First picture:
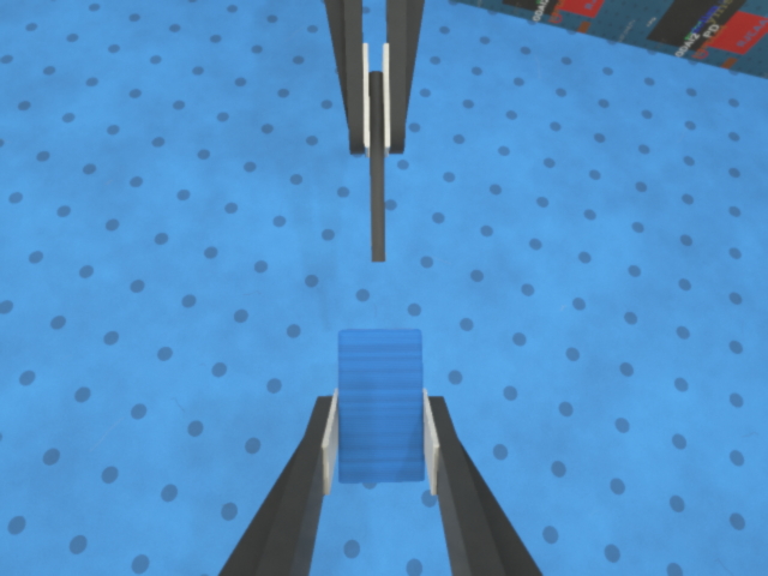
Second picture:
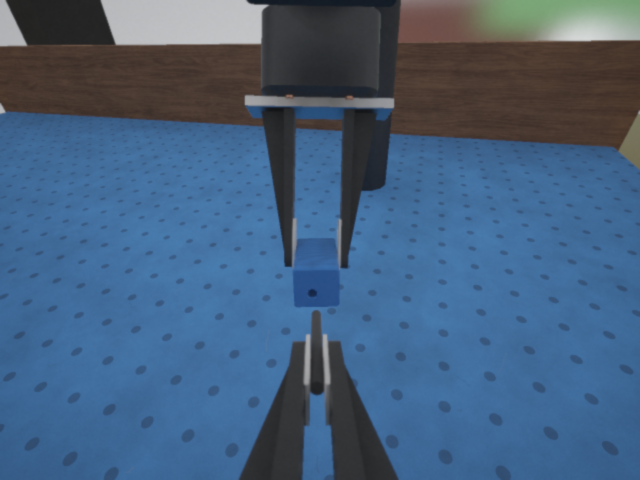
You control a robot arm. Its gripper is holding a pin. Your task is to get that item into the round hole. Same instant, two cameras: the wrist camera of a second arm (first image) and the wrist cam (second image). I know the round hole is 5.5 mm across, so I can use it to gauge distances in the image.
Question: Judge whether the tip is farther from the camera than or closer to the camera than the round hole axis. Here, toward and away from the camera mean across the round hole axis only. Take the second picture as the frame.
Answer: closer
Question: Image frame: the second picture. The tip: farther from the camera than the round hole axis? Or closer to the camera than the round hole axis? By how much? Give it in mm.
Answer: closer, 2.1 mm
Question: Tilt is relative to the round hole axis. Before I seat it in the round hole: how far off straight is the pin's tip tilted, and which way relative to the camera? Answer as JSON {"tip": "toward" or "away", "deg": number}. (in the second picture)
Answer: {"tip": "away", "deg": 13}
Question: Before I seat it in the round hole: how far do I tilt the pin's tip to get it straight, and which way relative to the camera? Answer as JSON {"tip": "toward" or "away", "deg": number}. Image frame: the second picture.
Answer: {"tip": "toward", "deg": 13}
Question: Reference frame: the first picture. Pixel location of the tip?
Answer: (378, 261)
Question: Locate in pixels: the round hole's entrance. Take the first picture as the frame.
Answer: (385, 328)
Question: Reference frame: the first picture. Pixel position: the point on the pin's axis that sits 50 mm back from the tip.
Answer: (376, 105)
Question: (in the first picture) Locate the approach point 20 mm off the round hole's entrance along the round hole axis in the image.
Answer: (385, 270)
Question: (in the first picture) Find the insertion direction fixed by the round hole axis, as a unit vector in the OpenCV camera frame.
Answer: [0.01, 1.00, -0.08]
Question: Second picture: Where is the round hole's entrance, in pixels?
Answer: (312, 293)
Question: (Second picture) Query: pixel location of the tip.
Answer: (316, 314)
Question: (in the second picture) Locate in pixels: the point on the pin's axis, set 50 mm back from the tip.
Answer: (316, 371)
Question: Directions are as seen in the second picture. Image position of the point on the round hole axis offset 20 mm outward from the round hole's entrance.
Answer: (311, 314)
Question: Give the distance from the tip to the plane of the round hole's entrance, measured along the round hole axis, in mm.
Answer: 22.8 mm
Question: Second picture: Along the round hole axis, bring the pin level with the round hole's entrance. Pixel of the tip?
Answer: (316, 290)
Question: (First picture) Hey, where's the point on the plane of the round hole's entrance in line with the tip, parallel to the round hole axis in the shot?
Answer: (379, 329)
